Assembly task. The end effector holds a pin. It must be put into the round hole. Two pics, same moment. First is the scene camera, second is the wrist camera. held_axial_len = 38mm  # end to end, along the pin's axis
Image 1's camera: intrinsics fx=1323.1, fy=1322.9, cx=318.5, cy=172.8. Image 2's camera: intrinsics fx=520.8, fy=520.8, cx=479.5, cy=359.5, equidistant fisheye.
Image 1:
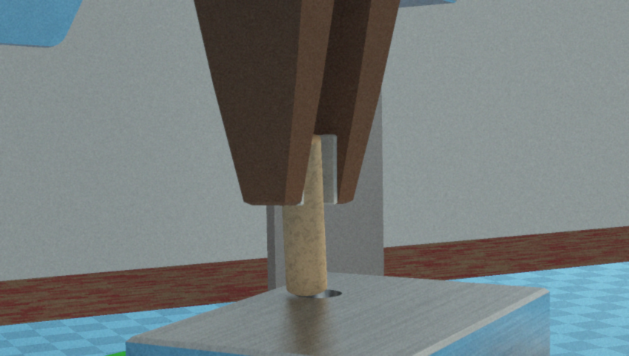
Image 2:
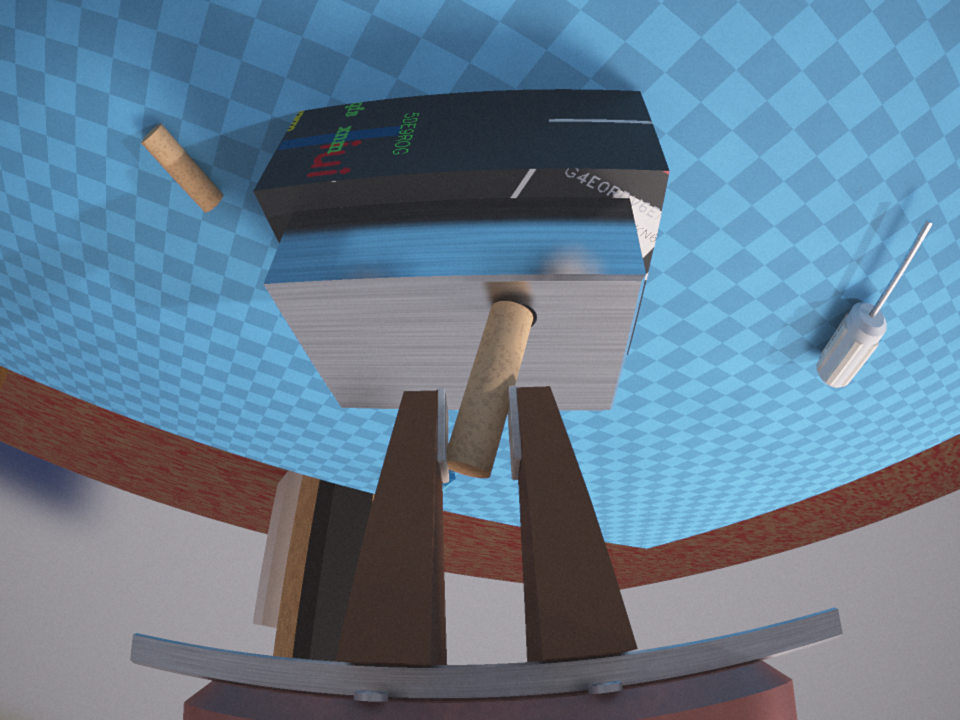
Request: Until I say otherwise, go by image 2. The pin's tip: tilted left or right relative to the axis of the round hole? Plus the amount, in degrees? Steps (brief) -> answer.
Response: Tip at (511,313)
30 mm back along its center line: (477,433)
If it were straight, that would be at (508,431)
The difference has a component of 31.5 px left
At about 4.89 px/mm, that's 31.5 / 4.89 = 6.4 mm
Its back end leans asin(6.4 / 30) = 12° that way, so its tip points right
Final answer: 12° right

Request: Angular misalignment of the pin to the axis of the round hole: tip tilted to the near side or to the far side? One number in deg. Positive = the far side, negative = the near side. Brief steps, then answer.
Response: If it were straight, the pin would be seen about 52° from end-on
It's seen about 59° from end-on
Its back end leans 59 - 52 = 7° to the far side, so its tip points to the near side
Final answer: -7

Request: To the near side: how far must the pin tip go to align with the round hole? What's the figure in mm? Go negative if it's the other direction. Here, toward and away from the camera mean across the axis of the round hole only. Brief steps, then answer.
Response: Image 2: tip at (511,313), round hole at (512,317)
Image 1: tip at (306,287), round hole at (318,293)
Let g be the gap along the axis, d the offset away from image 2's camera, and s the offset to the right in image 2
s ≈ -0.3 mm
In image 2 it looks -0.9 mm out along the axis: 0.79 g + 0.61 d = -0.9
In image 1 it looks -2.8 mm across the axis (right is positive): 0.85 d + 0.52 s = -2.8
Solving: g = 1.3 mm, d = -3.1 mm
Final answer: -3.1
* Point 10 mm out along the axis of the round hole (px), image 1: (317,253)
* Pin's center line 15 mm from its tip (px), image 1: (303,230)
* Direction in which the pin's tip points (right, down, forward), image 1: [0.04, 0.95, 0.32]
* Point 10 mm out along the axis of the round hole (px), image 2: (511,352)
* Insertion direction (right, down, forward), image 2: [0.06, -0.84, 0.54]
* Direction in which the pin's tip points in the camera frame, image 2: [0.26, -0.86, 0.43]
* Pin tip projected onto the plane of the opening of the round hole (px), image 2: (511,309)
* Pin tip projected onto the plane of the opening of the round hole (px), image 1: (306,292)
